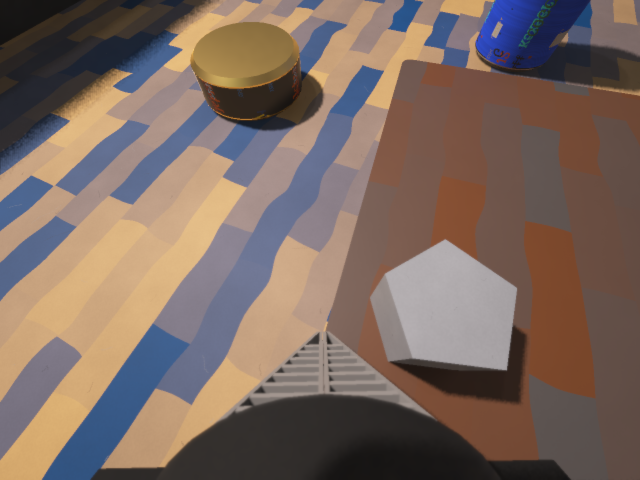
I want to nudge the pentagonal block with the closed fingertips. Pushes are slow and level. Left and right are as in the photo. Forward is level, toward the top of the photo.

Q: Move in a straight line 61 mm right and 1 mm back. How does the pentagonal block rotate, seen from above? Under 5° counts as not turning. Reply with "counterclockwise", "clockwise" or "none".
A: counterclockwise

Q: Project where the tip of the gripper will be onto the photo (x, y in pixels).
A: (444, 338)

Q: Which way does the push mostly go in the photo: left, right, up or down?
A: right

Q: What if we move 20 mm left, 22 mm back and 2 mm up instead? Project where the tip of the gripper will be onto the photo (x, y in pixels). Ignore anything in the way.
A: (279, 386)

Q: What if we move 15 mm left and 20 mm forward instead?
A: (295, 297)
